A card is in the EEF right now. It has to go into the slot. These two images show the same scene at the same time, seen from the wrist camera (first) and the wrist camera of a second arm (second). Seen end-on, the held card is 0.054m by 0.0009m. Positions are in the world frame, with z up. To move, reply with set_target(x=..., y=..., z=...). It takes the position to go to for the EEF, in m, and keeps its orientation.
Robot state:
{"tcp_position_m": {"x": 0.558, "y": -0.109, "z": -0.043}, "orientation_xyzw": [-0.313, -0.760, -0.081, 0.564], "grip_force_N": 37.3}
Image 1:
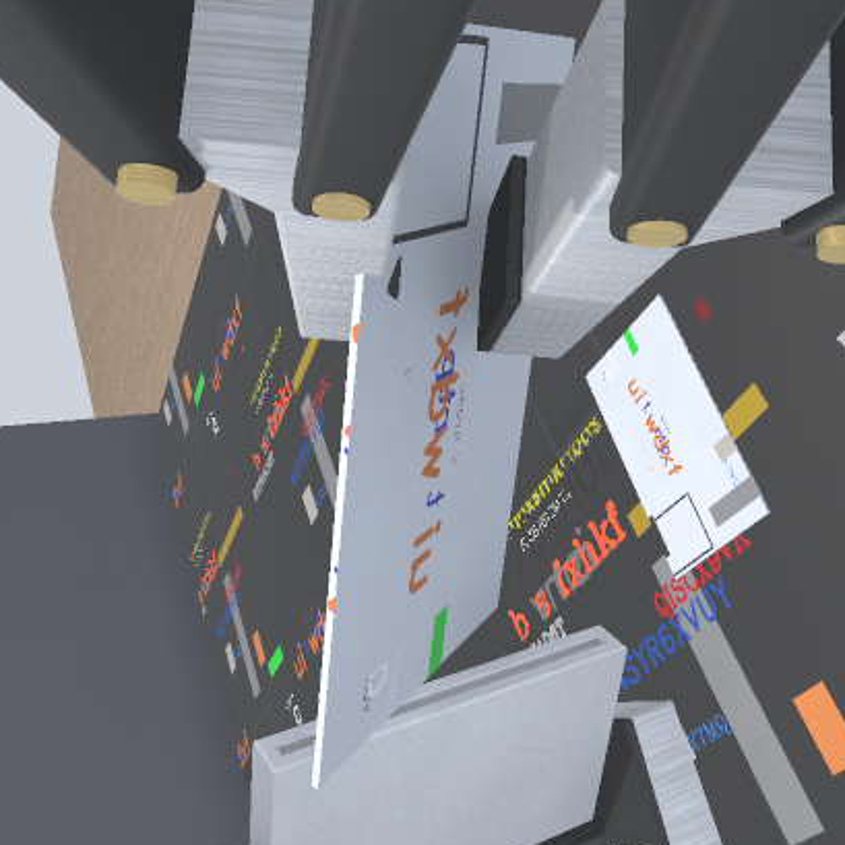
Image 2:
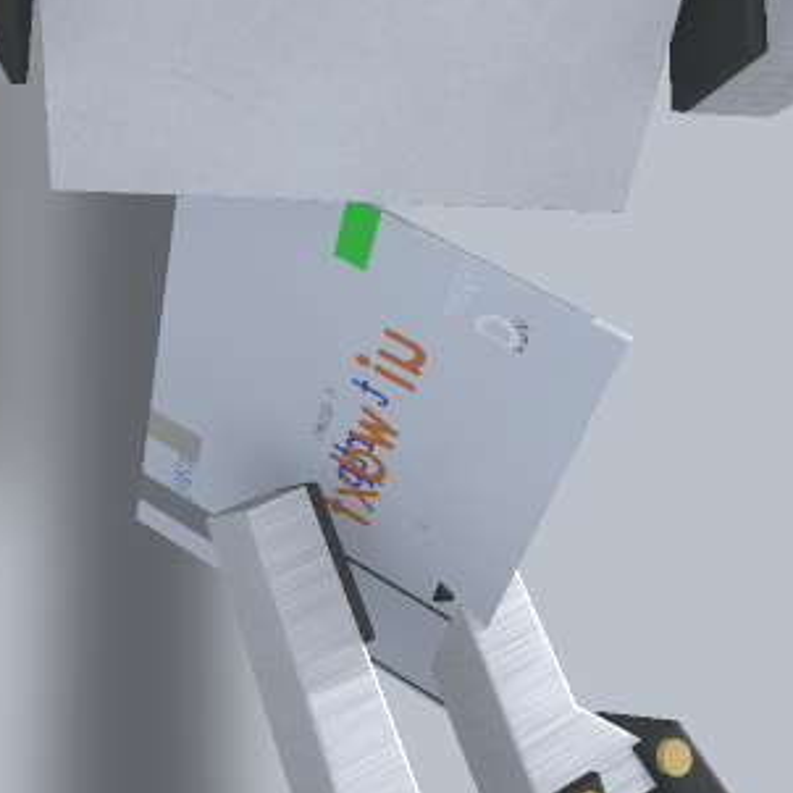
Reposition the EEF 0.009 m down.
set_target(x=0.558, y=-0.109, z=-0.052)
